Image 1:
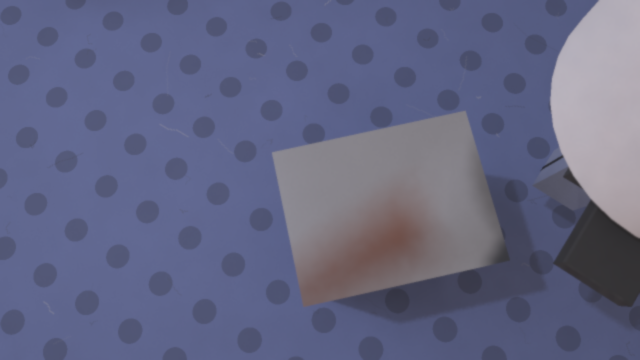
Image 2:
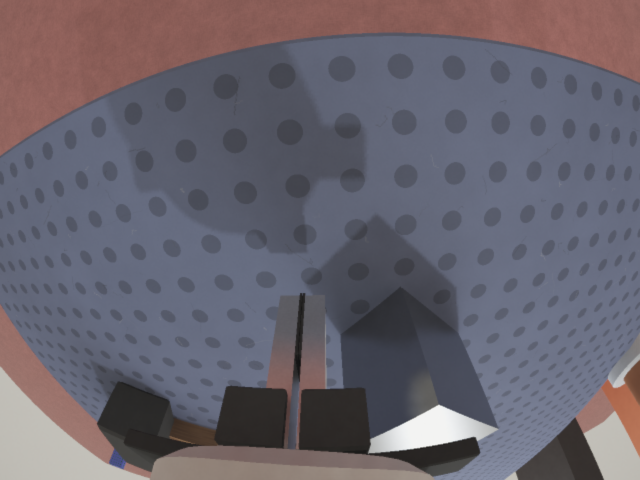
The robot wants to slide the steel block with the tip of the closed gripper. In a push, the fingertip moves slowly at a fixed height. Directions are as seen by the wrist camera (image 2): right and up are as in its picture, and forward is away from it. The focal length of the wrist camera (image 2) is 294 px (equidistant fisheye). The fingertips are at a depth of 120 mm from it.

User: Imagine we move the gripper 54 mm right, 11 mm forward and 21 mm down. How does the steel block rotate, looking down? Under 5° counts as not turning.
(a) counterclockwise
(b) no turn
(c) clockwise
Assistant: c
